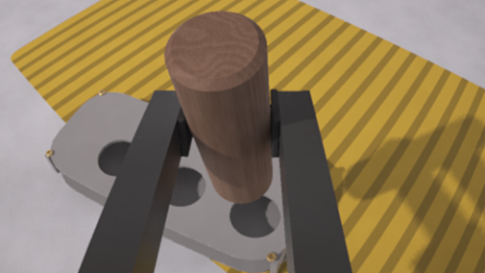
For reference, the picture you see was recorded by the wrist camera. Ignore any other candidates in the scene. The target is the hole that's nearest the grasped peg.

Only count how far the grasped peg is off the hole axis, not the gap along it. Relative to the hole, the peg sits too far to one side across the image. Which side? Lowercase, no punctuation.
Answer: left

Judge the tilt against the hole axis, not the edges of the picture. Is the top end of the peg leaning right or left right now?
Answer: Left

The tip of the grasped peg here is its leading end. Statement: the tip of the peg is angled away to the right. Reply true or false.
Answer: true

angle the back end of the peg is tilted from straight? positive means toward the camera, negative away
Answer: +10°

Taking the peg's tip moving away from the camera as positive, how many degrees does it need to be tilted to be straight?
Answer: -10°

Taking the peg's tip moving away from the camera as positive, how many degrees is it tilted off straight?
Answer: 10°

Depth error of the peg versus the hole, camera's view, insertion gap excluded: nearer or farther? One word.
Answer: nearer

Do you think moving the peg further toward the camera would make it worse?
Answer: Yes
